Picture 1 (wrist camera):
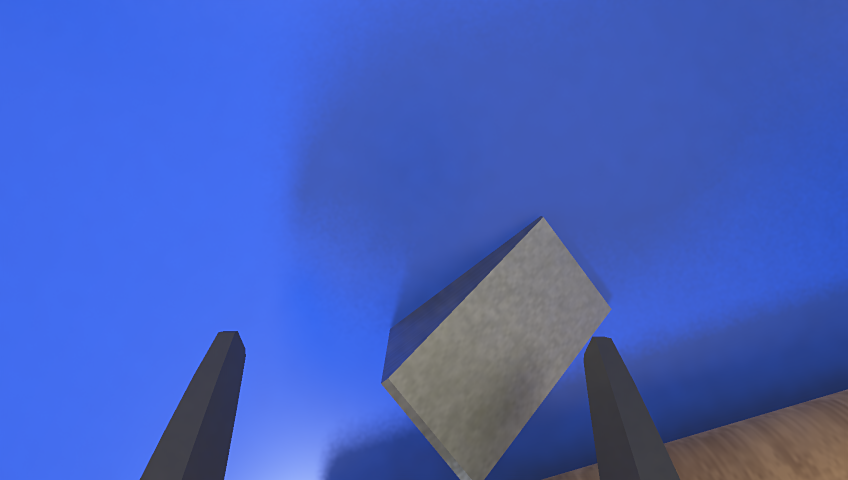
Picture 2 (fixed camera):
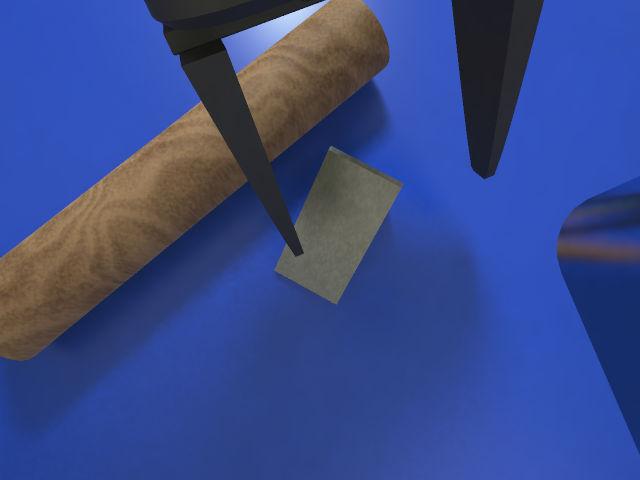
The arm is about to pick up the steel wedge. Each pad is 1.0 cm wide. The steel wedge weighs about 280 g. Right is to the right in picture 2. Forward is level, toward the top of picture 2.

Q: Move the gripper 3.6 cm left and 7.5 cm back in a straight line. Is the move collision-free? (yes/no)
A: yes
